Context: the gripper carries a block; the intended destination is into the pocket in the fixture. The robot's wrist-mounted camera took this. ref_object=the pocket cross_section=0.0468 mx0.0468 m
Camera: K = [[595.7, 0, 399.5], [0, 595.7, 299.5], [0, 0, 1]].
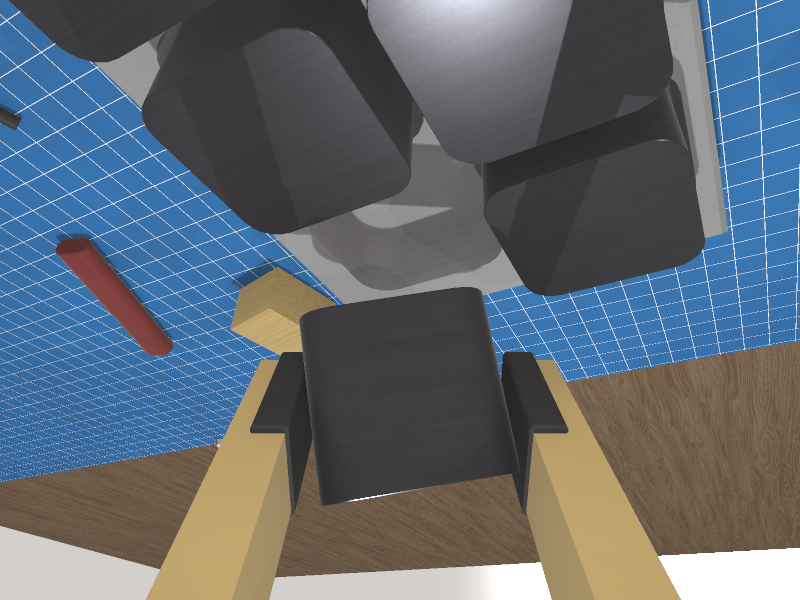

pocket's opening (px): [403, 231]
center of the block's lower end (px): [391, 323]
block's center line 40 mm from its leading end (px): [418, 488]
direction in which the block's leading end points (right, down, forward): [-0.16, -0.94, 0.30]
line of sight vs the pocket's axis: 48°
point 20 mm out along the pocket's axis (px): [399, 289]
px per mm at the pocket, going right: 3.6
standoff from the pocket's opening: 29.6 mm
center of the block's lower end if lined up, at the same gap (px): [397, 321]
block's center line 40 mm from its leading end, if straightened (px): [380, 481]
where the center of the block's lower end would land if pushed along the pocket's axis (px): [396, 234]
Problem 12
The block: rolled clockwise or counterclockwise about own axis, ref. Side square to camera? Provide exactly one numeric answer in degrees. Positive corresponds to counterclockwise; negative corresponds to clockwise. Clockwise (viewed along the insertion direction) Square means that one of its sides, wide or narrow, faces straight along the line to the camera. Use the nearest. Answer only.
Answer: -3
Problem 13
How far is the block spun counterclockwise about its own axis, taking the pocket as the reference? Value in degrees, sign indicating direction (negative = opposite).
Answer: -28
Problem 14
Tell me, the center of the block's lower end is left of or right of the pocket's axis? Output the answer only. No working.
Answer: left
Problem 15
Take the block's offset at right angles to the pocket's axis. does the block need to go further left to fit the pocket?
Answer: no
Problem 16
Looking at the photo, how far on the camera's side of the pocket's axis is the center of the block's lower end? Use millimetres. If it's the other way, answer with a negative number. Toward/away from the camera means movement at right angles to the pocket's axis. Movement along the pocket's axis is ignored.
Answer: -1.2
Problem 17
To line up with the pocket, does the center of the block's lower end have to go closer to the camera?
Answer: yes
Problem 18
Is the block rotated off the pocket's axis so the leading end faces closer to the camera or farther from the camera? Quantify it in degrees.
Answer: closer, 17°
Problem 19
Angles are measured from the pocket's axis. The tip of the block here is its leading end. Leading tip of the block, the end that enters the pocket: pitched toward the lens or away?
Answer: Toward the lens
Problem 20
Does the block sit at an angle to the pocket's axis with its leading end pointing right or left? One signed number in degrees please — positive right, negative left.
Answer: -13
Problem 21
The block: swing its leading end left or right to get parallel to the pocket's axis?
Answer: right
